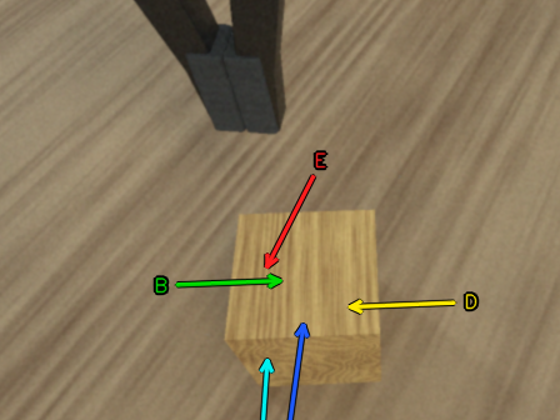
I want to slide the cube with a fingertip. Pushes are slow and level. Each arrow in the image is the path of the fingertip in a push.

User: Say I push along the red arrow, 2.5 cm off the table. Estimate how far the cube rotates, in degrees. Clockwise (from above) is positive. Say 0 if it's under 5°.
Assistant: -17
